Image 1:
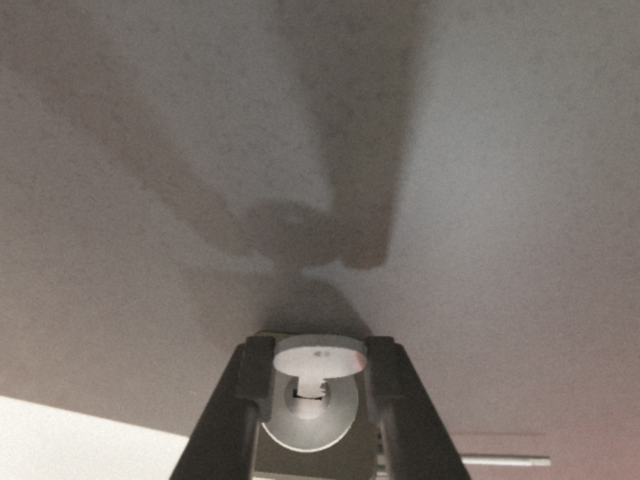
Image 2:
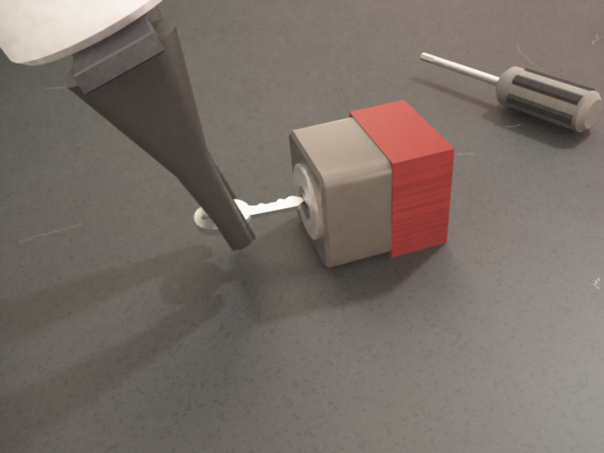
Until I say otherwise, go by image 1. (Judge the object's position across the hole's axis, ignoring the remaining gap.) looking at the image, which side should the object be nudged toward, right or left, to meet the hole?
left

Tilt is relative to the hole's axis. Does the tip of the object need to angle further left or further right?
Further right

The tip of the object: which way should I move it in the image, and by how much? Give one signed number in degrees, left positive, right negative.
-4°

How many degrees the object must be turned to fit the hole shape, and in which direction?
5° clockwise
